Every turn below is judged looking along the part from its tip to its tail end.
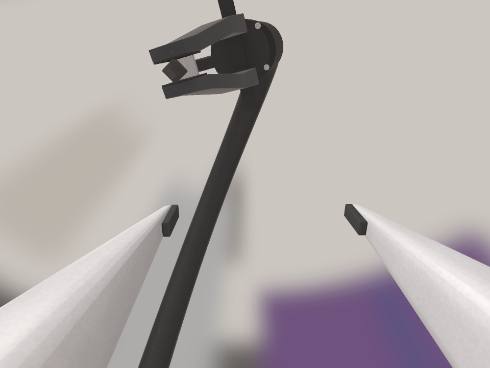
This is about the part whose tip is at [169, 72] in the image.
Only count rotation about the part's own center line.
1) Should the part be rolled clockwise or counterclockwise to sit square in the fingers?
Clockwise
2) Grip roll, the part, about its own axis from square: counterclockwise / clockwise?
Counterclockwise
